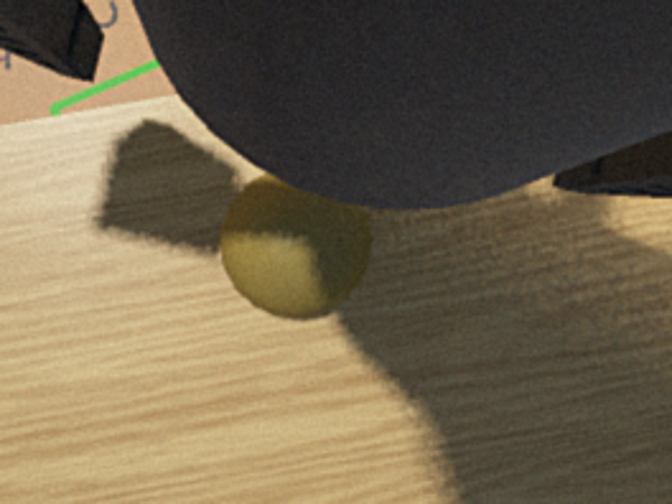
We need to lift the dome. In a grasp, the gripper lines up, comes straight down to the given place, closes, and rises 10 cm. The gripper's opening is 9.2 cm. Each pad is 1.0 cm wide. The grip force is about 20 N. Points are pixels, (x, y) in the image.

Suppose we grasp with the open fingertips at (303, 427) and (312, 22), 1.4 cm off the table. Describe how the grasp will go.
It slips out of the fingers as they lift.
